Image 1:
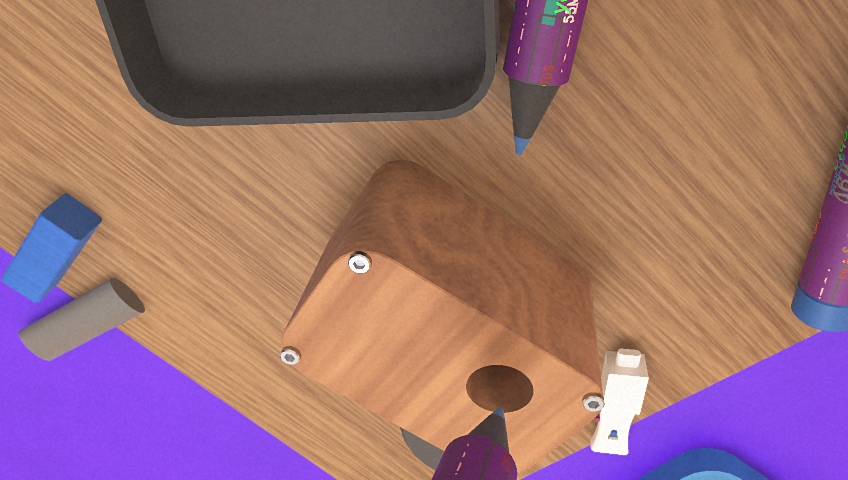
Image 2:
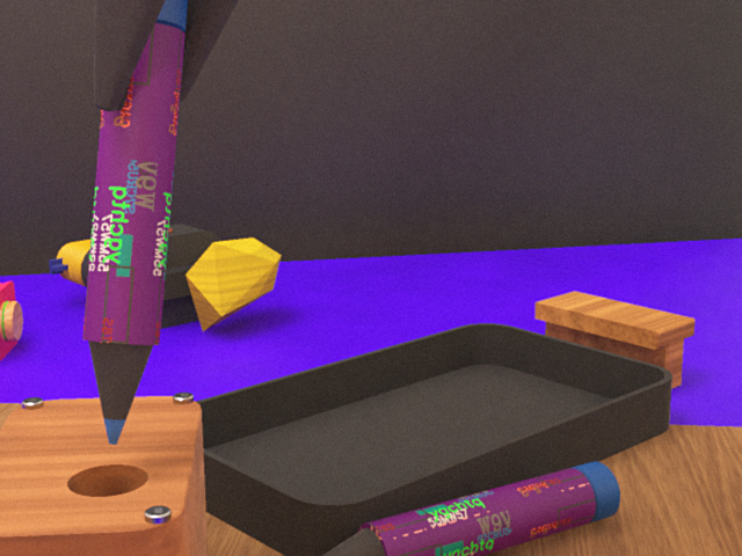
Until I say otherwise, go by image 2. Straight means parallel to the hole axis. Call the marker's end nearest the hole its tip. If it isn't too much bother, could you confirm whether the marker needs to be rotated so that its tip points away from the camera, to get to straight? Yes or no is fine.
Yes
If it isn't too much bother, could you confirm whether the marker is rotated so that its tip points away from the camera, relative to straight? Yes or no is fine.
No
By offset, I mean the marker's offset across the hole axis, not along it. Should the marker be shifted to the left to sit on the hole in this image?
Yes
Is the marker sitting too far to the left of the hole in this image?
No
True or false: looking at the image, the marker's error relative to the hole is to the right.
True
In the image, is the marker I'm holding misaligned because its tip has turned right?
No
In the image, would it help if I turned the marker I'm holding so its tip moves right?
Yes
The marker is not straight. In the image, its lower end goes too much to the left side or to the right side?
left
